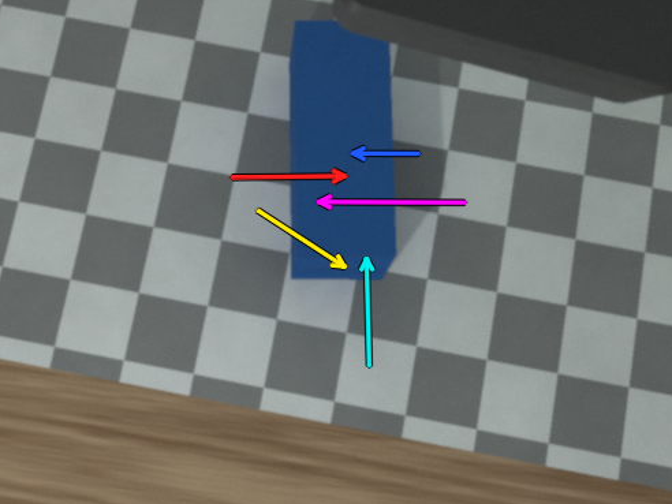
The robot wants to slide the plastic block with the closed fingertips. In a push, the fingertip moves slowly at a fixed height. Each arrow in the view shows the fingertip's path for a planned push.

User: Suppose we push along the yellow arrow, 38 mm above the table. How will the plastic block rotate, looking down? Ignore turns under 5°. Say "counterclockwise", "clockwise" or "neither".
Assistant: counterclockwise
